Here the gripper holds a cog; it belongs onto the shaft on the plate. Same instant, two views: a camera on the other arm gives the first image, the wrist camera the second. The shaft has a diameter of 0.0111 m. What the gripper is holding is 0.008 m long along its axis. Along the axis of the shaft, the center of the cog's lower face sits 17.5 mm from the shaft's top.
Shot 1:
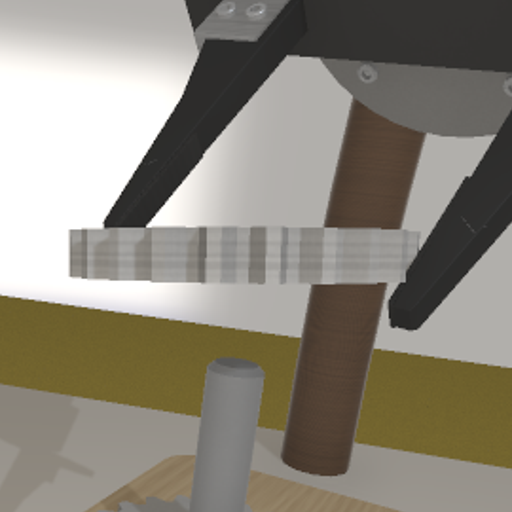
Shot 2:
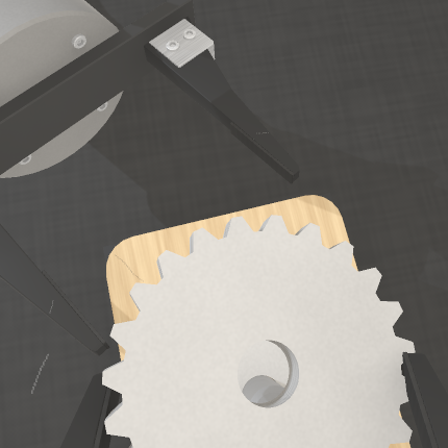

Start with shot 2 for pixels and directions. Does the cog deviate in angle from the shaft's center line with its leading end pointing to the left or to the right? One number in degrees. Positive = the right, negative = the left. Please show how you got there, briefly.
Leading end at (260, 371)
10 mm back along its center line: (271, 374)
If it were straight, that would be at (263, 373)
The difference has a component of 7.8 px to the right
At about 5.65 px/mm, that's 7.8 / 5.65 = 1.4 mm
Its rear end leans asin(1.4 / 10) = 8° that way, so its leading end points to the left
So: -8

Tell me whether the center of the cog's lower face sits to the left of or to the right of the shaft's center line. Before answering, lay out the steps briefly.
Leading end at (260, 371), shaft at (273, 413)
Gap along the axis ≈ 17.5 mm
Pushed straight on, it lands at (255, 367)
Its miss has a component of 18.5 px to the left
Scale that way ≈ 4.58 px/mm
Offset = 18.5 / 4.58 = 4.0 mm
So: left

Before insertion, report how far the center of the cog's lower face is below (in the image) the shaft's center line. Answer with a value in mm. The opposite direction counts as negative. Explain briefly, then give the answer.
Leading end at (260, 371), shaft at (273, 413)
Gap along the axis ≈ 17.5 mm
Pushed straight on, it lands at (255, 367)
Its miss has a component of 45.7 px toward the top of the picture
Scale that way ≈ 4.94 px/mm
Offset = 45.7 / 4.94 = 9.3 mm
So: -9.3

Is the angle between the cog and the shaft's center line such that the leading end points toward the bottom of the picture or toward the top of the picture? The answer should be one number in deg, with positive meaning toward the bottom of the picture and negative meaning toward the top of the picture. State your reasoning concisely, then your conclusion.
Leading end at (260, 371)
10 mm back along its center line: (271, 374)
If it were straight, that would be at (263, 373)
The difference has a component of 0.8 px toward the bottom of the picture
At about 6.06 px/mm, that's 0.8 / 6.06 = 0.1 mm
Its rear end leans asin(0.1 / 10) = 1° that way, so its leading end points toward the top of the picture
So: -1
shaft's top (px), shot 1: (236, 363)
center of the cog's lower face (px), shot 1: (238, 277)
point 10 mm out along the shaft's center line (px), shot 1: (243, 311)
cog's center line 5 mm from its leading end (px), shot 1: (239, 247)
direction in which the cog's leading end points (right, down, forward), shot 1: [-0.01, 0.98, 0.17]
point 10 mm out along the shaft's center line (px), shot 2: (277, 418)
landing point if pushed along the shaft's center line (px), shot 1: (225, 374)
